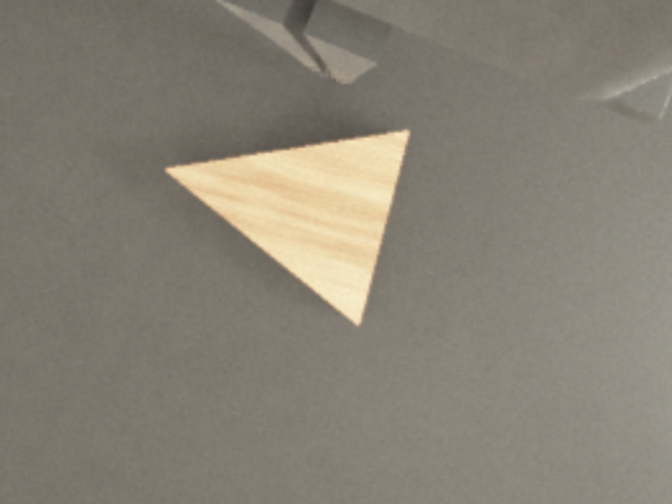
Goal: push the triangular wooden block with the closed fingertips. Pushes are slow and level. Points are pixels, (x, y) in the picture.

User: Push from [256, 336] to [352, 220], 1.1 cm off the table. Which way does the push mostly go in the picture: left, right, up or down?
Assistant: up

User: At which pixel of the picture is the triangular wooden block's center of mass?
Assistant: [311, 208]

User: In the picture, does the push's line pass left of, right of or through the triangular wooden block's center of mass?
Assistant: Right of it

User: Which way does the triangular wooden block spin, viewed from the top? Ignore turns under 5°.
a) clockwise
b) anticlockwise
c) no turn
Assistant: b
